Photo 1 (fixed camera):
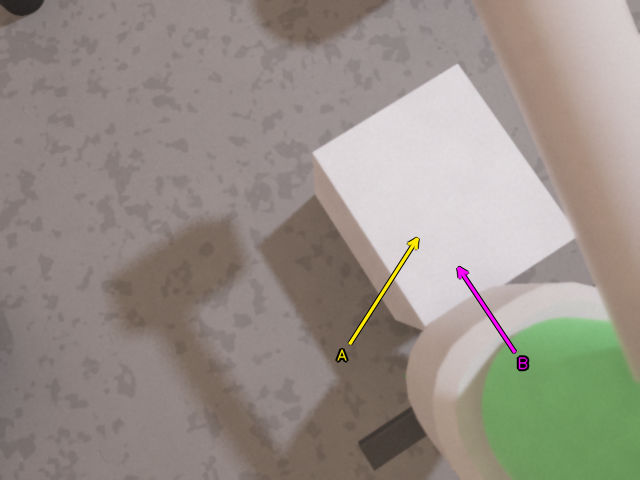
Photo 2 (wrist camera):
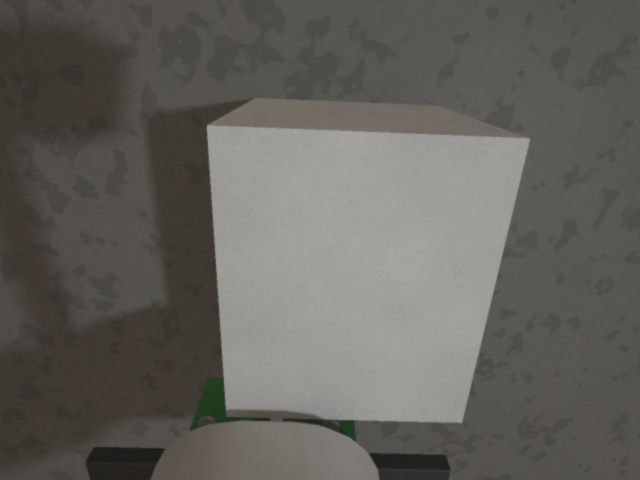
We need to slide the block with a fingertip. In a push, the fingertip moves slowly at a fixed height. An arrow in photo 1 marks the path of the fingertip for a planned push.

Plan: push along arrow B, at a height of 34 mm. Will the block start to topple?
No.
